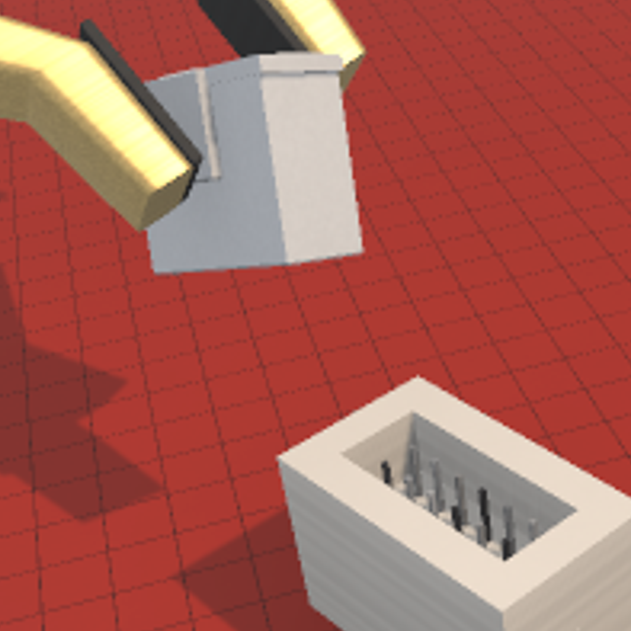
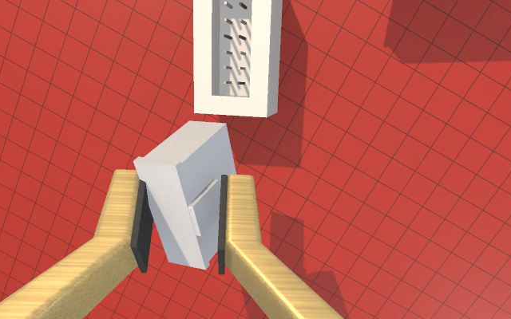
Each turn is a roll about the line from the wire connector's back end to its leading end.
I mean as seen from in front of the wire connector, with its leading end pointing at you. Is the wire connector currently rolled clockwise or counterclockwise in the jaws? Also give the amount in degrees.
13° clockwise

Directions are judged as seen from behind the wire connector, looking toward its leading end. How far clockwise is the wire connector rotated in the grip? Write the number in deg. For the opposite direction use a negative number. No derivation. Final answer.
-13

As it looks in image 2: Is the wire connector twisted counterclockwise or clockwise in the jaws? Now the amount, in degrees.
13° counterclockwise
